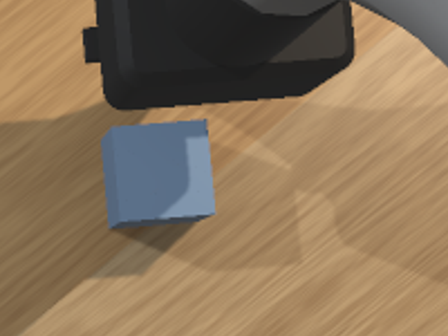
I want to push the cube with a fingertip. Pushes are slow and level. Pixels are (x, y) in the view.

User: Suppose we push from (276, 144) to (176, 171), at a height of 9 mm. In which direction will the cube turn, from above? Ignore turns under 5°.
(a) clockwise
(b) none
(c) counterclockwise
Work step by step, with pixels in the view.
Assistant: In the view, it goes mostly left.
The center of mass is at (156, 175). Projected to the push's height, it's at (152, 178).
The push's line passes through the center of mass.
Pushing left, through the center of mass, slides it with almost no turn.
Answer: b
